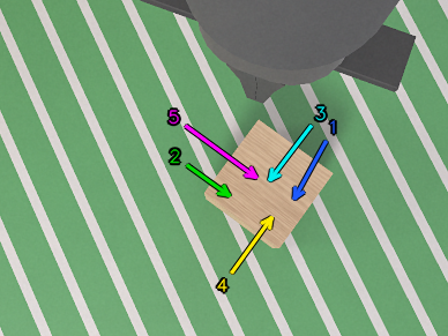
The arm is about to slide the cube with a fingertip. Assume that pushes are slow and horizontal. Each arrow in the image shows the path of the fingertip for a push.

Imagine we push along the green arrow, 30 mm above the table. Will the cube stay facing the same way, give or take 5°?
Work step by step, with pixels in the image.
The push goes from (187, 165) to (228, 195).
In the image, it goes mostly right.
The center of mass is at (265, 187).
The push's line passes below the center of mass.
Pushing right, below the center of mass, turns it counterclockwise.
Answer: No.
